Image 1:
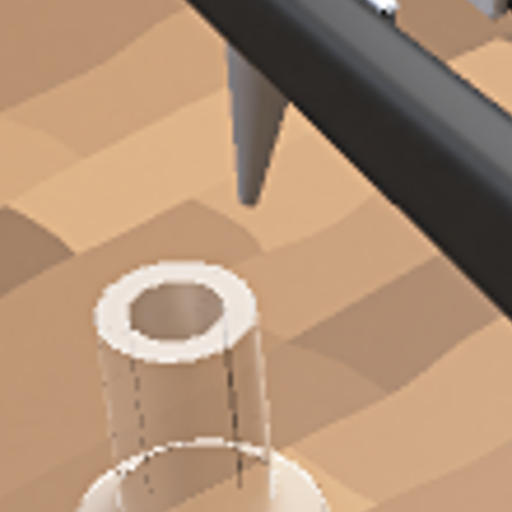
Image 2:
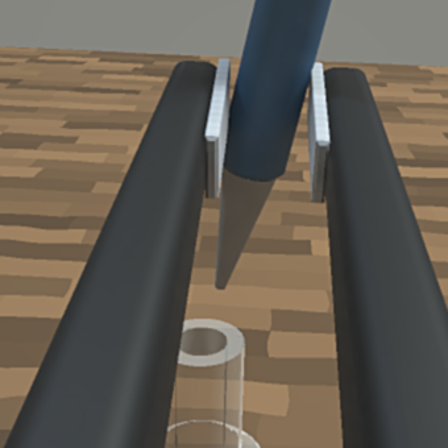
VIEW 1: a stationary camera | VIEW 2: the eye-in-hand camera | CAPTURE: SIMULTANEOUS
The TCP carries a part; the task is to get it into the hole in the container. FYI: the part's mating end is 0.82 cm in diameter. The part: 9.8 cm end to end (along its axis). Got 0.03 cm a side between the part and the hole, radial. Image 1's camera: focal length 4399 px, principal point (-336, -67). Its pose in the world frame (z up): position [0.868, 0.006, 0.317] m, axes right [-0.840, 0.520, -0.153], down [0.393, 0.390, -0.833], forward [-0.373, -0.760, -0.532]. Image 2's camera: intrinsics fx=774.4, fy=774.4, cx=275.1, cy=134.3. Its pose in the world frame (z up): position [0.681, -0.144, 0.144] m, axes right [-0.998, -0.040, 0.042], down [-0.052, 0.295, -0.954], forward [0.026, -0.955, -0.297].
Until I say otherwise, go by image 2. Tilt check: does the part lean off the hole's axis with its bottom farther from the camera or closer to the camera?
farther
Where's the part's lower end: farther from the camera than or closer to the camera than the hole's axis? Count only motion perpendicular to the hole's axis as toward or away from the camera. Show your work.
Image 2: bottom at (220, 287), hole at (201, 341)
Image 1: bottom at (248, 202), hole at (175, 311)
Let g be the gap along the axis, d the offset away from image 2's camera, and s the offset to the right in image 2
s ≈ 2.8 mm
In image 2 it looks 8.0 mm out along the axis: 0.85 g + 0.53 d - 0.01 s = 8.0
In image 1 it looks 7.3 mm across the axis (right is positive): -0.64 d + 0.77 s = 7.3
Solving: g = 14.5 mm, d = -8.0 mm
=> closer
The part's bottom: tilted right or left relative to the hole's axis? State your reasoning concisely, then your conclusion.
Bottom at (220, 287)
30 mm back along its center line: (266, 104)
If it were straight, that would be at (224, 97)
The difference has a component of 42.2 px right
At about 7.09 px/mm, that's 42.2 / 7.09 = 6.0 mm
Its top leans asin(6.0 / 30) = 12° that way, so its bottom points left
=> left
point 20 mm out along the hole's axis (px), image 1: (154, 131)
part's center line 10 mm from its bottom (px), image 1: (258, 102)
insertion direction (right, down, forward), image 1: [0.15, 0.83, 0.53]
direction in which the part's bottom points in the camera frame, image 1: [-0.03, 0.89, 0.46]
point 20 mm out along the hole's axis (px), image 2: (203, 232)
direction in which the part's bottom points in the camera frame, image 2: [-0.24, 0.92, 0.31]
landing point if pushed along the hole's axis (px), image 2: (218, 369)
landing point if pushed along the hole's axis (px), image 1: (261, 333)
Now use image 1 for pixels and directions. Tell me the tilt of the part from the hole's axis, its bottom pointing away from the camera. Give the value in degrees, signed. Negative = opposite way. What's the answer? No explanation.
-6
